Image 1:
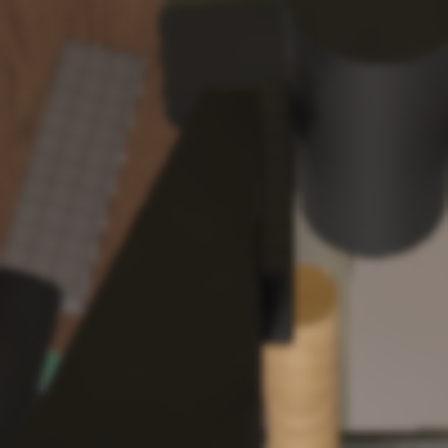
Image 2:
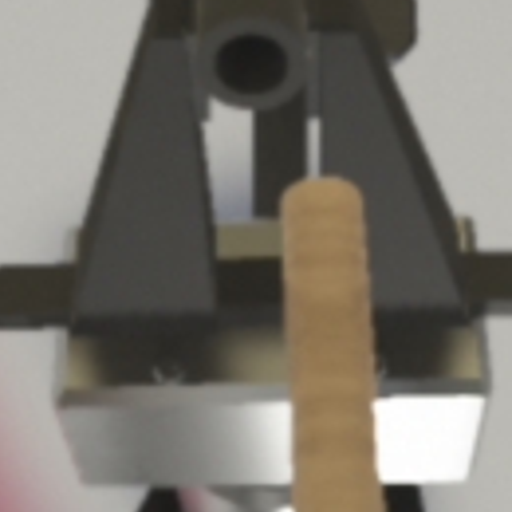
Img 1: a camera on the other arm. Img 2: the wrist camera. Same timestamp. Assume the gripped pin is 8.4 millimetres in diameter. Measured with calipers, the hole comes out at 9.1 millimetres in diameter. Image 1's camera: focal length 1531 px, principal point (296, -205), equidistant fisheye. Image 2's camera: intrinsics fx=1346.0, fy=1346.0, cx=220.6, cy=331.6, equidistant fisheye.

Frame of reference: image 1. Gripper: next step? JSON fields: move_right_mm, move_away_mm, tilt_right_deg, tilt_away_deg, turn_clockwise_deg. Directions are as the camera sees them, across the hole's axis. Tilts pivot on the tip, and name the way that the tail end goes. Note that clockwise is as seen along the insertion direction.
{"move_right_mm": 7.4, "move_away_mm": -0.6, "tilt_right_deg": 1, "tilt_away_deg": 12, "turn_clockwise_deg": 0}
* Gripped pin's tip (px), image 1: (298, 293)
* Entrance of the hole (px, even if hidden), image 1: (373, 189)
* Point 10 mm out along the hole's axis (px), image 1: (372, 235)
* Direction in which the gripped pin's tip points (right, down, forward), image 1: [-0.02, -0.79, -0.61]
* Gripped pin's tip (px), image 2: (321, 198)
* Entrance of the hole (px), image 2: (251, 65)
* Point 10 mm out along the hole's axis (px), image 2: (251, 115)
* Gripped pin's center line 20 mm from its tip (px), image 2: (330, 362)
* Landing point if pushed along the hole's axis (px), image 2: (313, 58)
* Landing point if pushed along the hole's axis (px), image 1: (290, 184)
